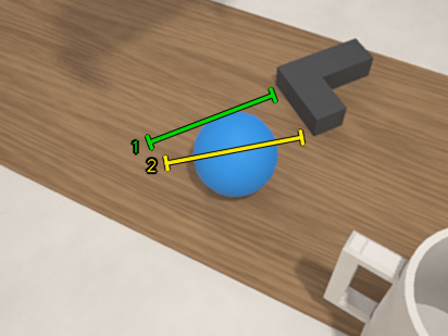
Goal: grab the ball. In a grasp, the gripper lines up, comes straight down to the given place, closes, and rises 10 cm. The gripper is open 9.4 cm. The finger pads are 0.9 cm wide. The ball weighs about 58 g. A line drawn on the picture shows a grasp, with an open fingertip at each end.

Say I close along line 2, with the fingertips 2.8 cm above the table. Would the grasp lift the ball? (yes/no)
yes
